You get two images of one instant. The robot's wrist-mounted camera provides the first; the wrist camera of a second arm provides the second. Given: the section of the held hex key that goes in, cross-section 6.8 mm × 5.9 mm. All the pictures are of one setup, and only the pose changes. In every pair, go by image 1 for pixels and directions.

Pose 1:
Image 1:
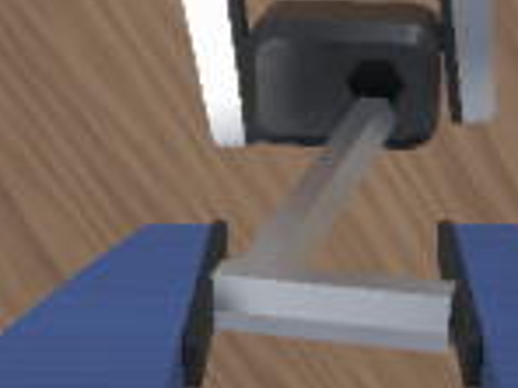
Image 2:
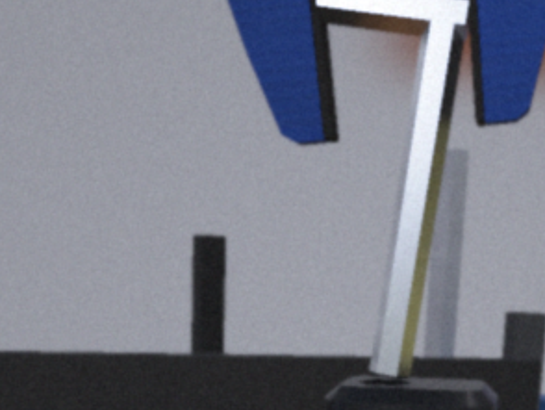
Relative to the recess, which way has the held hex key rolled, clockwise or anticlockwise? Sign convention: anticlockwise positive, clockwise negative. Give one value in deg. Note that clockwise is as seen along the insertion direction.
+1

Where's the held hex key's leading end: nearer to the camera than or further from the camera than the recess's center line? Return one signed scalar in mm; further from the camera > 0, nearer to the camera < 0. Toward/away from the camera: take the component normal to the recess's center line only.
+4

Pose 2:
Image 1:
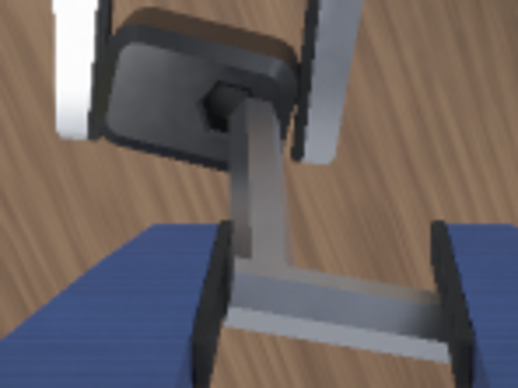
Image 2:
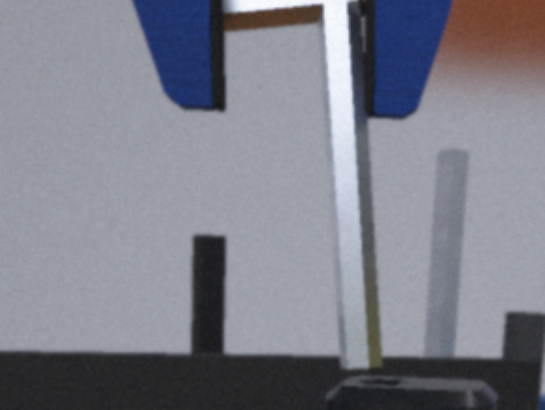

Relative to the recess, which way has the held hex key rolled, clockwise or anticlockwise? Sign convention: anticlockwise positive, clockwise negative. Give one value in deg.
+2

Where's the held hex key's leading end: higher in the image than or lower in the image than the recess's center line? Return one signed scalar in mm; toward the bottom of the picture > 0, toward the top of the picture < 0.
+1
